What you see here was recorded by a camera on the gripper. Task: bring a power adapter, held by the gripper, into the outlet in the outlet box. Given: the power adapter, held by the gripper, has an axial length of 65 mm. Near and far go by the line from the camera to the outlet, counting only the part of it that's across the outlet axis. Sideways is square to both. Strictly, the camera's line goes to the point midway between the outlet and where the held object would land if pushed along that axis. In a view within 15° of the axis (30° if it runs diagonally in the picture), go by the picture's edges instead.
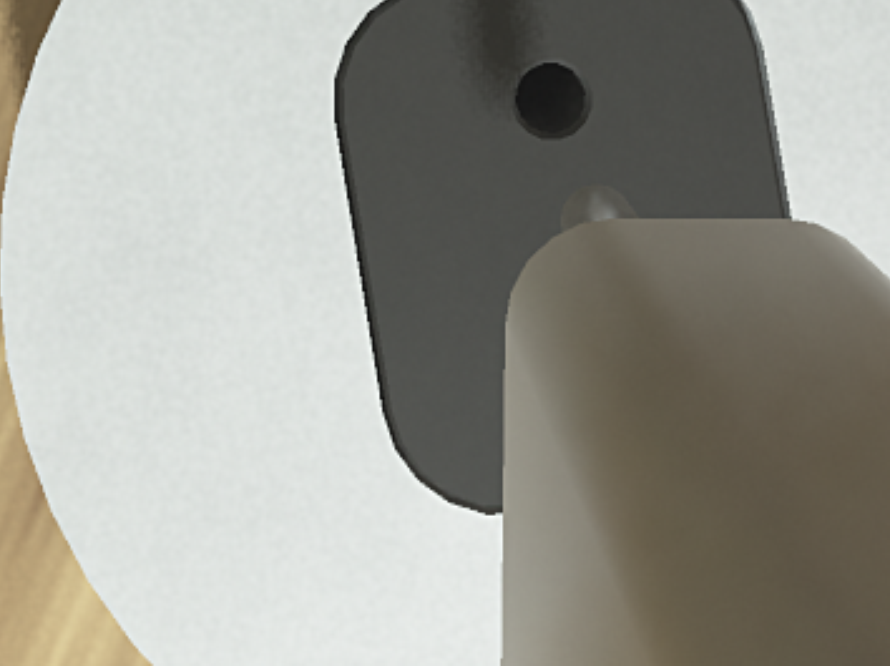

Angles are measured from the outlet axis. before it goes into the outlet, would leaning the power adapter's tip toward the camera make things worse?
yes
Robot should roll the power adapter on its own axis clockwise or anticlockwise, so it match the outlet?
anticlockwise
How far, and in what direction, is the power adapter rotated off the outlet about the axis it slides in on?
10 degrees clockwise
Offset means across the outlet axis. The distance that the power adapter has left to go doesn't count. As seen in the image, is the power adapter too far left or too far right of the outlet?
Too far left
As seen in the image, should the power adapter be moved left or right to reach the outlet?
Right
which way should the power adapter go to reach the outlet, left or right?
right
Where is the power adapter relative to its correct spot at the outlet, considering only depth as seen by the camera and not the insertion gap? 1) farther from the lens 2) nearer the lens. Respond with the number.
1
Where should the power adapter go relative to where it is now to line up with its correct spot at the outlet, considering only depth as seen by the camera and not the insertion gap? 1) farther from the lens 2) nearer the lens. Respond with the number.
2
